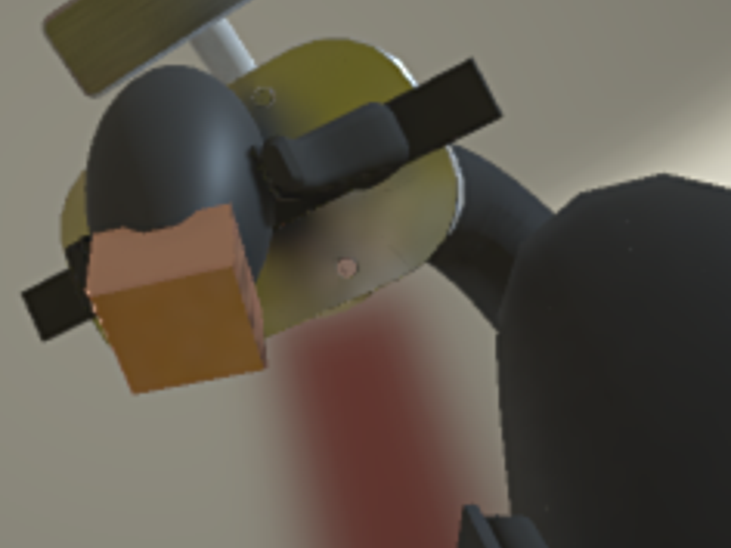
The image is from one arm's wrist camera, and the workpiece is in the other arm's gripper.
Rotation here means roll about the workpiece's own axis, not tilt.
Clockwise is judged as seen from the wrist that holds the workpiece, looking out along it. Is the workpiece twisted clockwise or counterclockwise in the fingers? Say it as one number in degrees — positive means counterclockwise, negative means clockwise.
16.7
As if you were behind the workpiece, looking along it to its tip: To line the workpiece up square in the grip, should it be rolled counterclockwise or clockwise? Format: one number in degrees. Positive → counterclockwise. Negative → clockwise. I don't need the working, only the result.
-16.7
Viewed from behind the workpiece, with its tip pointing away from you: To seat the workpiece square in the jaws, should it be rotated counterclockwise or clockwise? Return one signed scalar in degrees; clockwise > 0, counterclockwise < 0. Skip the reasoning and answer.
16.7
